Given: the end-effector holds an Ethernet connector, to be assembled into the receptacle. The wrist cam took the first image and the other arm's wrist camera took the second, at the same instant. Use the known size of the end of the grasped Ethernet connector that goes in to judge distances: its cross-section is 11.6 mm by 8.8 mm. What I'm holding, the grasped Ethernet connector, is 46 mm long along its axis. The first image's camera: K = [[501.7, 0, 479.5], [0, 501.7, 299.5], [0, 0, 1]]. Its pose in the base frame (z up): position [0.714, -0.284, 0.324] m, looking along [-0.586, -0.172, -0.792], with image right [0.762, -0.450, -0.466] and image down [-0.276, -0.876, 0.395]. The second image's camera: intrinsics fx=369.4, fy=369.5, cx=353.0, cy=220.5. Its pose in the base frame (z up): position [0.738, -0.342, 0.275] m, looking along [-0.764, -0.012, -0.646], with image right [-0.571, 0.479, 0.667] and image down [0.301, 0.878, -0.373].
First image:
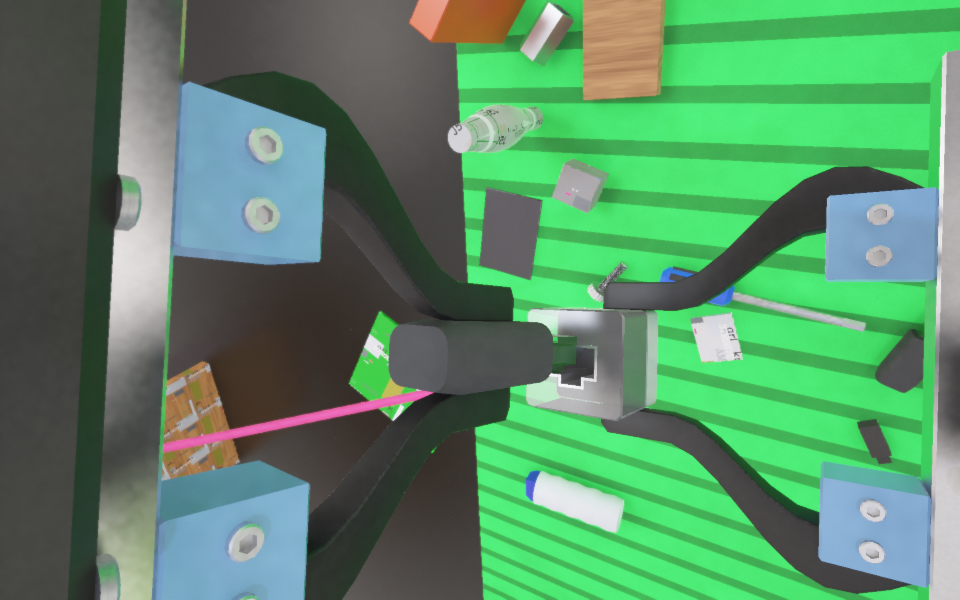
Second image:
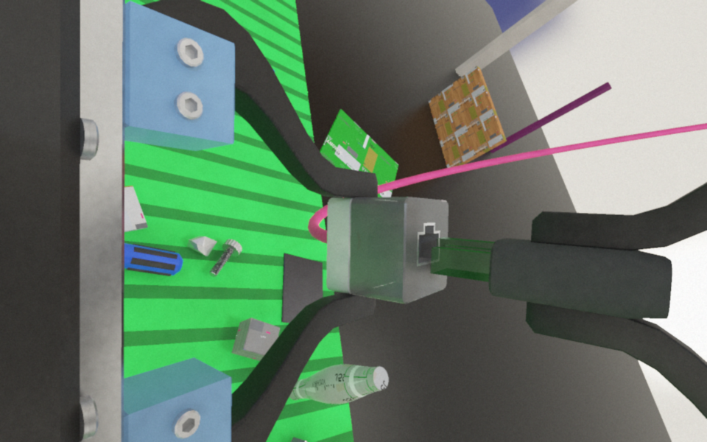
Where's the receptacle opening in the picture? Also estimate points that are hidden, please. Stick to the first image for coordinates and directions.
[571, 361]
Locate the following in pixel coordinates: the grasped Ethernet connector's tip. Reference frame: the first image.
[555, 348]
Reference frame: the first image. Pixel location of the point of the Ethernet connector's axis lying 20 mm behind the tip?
[507, 351]
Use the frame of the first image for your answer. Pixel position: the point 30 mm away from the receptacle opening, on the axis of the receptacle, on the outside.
[499, 375]
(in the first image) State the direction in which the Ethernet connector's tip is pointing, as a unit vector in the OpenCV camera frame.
[0.64, 0.04, 0.77]
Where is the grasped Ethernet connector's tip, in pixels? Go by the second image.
[439, 258]
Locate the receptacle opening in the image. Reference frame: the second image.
[428, 247]
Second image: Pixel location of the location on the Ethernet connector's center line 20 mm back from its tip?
[520, 268]
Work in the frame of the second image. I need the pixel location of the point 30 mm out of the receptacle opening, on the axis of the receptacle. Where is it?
[559, 257]
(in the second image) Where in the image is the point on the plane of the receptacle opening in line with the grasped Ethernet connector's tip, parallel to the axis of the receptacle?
[434, 257]
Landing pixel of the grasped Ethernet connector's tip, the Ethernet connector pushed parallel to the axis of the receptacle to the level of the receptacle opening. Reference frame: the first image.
[558, 348]
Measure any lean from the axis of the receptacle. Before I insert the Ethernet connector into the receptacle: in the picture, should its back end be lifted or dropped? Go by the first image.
Dropped
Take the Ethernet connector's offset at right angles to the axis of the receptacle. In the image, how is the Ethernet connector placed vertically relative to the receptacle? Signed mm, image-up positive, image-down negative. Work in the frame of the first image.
+4 mm
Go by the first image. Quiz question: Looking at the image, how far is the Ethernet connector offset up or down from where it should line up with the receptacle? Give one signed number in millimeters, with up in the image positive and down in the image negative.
+4 mm
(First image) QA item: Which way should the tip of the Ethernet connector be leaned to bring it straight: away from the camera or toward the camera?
The tip should be leaned 1.6° away from the camera.
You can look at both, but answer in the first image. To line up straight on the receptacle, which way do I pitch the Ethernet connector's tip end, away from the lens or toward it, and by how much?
Away from the lens, 1.6°
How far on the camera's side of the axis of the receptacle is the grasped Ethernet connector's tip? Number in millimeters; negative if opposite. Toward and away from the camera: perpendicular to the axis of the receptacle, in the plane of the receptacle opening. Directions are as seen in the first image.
-3
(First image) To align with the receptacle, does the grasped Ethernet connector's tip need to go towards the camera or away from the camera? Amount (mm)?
3 mm towards
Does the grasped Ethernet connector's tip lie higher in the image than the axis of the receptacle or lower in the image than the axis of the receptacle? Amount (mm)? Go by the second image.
3 mm lower
